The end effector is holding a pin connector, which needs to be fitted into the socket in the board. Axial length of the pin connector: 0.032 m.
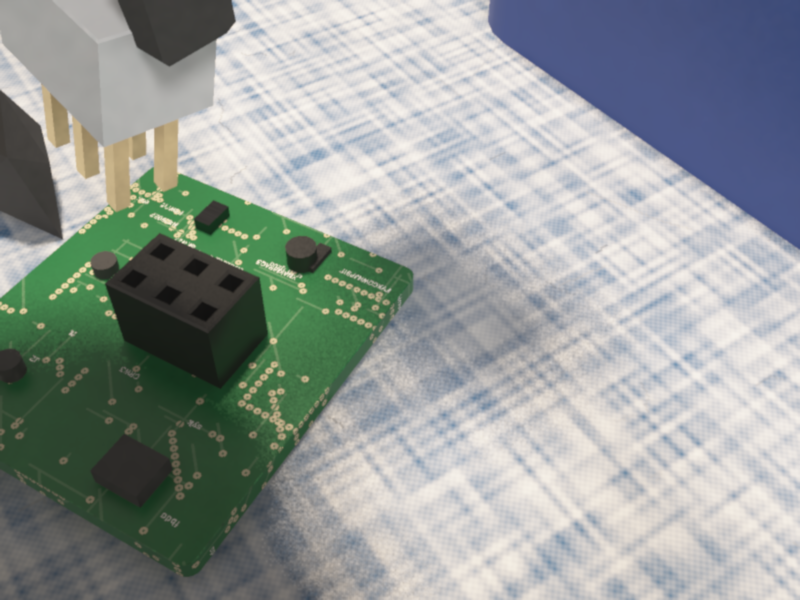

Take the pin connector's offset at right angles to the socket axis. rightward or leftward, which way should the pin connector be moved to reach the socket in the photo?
rightward

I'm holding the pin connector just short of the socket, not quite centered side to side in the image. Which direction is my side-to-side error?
Leftward.

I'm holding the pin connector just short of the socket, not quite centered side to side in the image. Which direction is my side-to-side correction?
Rightward.

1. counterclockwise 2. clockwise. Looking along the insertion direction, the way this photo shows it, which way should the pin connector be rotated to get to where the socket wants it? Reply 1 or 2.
1

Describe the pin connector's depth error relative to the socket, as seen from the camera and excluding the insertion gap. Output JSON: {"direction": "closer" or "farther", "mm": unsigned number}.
{"direction": "closer", "mm": 5.7}

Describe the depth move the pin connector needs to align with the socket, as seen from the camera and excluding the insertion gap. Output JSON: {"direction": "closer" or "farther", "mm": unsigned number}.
{"direction": "farther", "mm": 5.7}

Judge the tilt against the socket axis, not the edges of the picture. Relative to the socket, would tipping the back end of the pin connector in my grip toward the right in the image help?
No

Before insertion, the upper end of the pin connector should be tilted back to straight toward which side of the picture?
Left

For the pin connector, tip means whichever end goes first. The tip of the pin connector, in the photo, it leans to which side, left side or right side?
left

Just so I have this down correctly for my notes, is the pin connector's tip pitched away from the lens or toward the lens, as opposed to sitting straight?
Away

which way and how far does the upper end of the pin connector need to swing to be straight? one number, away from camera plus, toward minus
+4°
